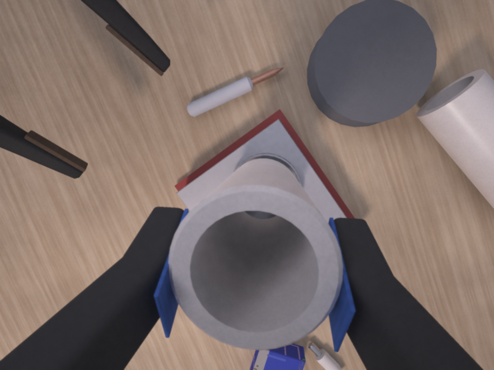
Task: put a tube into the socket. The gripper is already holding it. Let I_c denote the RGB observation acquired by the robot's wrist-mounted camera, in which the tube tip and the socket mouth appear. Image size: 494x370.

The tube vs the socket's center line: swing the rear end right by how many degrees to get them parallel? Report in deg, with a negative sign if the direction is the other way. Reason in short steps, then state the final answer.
Leading end at (262, 194)
50 mm back along its center line: (260, 216)
If it were straight, that would be at (260, 216)
The difference has a component of 0.0 px left
At about 2.53 px/mm, that's 0.0 / 2.53 = 0.0 mm
Its rear end leans asin(0.0 / 50) = 0° that way
So: 0

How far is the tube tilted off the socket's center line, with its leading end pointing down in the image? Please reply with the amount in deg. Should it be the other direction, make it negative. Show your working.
Leading end at (262, 194)
50 mm back along its center line: (260, 216)
If it were straight, that would be at (260, 216)
The difference has a component of 0.0 px down in the image
At about 2.45 px/mm, that's 0.0 / 2.45 = 0.0 mm
Its rear end leans asin(0.0 / 50) = 0° that way
So: 0
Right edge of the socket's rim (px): (299, 190)
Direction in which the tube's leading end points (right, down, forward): [0.08, -0.15, 0.98]
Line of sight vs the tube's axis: 10°
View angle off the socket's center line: 9°

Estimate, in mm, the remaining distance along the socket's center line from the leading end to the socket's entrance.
Hard to tell when looking along the axis: about 6 to 25 mm. A side view would settle it.
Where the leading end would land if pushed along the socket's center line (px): (263, 189)
